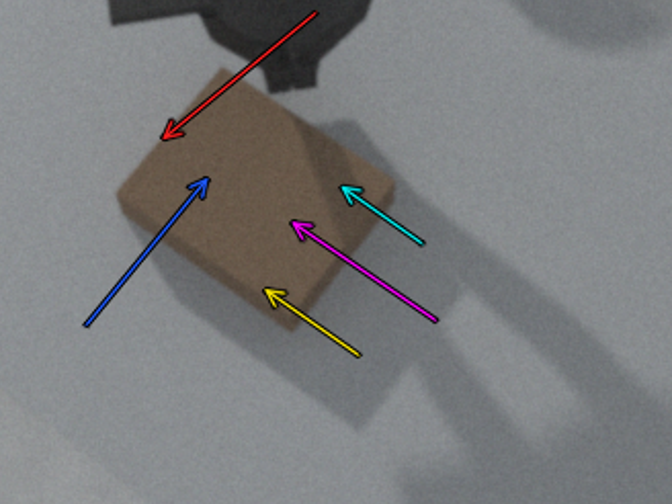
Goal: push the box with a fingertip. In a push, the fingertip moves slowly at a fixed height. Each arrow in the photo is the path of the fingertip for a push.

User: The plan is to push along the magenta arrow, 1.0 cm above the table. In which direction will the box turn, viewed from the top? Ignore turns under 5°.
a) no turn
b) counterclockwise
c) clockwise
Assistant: a
